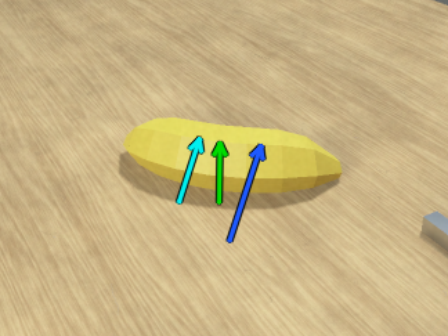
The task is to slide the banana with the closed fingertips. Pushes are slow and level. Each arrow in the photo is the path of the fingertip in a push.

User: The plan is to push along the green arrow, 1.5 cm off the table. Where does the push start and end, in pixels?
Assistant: From (219, 202) to (220, 143)

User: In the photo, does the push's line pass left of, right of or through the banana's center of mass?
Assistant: Through it

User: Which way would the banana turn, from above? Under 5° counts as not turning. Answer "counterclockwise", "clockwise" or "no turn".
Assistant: no turn
